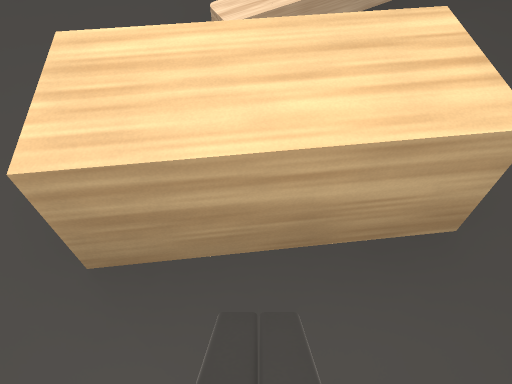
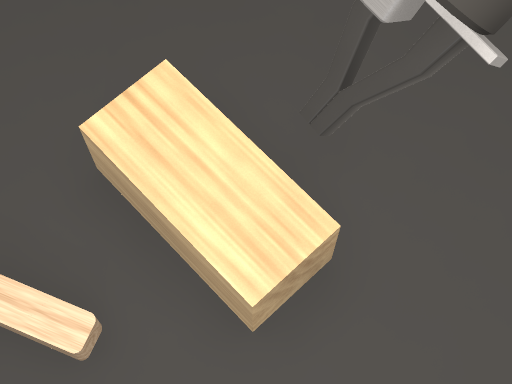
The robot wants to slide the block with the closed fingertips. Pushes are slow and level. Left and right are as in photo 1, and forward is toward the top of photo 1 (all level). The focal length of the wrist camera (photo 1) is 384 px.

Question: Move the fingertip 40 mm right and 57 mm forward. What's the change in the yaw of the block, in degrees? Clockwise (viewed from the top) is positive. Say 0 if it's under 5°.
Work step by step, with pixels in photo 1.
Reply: The push goes from [258, 339] to [384, 152].
In photo 1, it goes mostly up.
The center of mass is at [267, 137]. Projected to the push's height, it's at [267, 122].
The push's line passes right of the center of mass.
Pushing up, right of the center of mass, turns it counterclockwise.
Answer: -15

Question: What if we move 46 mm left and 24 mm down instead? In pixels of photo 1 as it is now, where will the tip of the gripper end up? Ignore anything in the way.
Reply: [92, 363]

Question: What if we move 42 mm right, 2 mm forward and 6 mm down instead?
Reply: [431, 336]

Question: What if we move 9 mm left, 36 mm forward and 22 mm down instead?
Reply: [229, 245]

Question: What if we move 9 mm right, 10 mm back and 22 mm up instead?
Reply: [315, 364]

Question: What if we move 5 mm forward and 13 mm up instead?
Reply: [258, 295]

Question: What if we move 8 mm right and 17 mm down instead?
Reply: [289, 357]
